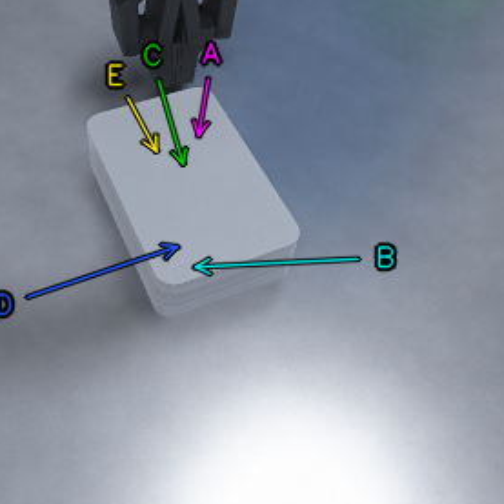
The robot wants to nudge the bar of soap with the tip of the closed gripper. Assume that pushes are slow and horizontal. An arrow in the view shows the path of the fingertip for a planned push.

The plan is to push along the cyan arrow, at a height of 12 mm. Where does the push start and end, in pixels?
From (358, 259) to (195, 267)

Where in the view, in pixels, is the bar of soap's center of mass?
(185, 194)

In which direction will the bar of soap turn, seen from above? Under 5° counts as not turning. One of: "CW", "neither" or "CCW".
CW
